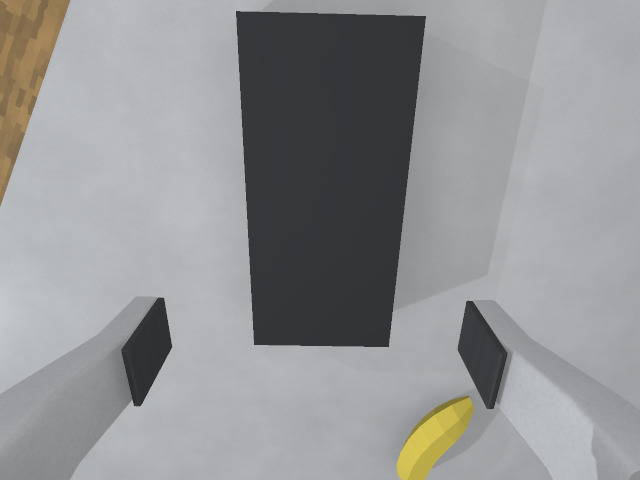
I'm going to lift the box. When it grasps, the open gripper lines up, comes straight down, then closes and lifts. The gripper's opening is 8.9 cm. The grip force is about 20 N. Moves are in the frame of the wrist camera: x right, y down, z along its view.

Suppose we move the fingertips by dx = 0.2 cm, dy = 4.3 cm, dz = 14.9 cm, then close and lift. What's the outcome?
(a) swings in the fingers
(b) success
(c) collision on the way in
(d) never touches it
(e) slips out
d

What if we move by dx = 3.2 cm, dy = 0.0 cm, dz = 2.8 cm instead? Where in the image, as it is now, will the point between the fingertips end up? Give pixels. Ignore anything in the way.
(400, 307)

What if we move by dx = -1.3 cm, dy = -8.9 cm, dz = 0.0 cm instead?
(273, 32)

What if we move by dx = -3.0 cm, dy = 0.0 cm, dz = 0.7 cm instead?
(222, 319)

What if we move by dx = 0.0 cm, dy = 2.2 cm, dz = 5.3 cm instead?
(316, 348)

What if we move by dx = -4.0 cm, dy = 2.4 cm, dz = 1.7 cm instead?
(201, 382)

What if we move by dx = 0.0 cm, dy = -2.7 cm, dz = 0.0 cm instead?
(315, 235)

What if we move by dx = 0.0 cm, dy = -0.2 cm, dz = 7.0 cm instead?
(317, 289)
